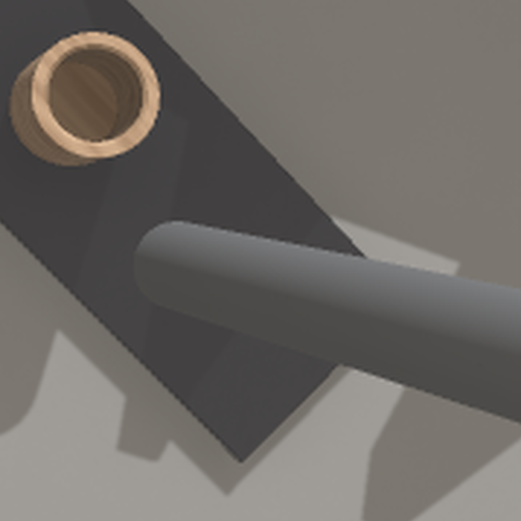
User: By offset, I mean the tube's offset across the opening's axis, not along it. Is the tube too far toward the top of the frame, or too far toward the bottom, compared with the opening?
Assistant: Too far toward the bottom

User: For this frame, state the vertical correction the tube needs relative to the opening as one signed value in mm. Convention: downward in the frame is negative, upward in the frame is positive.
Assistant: +19.5 mm

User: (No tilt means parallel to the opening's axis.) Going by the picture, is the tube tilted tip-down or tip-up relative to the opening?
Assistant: tip-up

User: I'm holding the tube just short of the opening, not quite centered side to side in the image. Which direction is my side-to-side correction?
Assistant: Leftward.

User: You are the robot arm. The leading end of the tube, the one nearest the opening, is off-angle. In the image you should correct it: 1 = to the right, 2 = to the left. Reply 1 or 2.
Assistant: 1
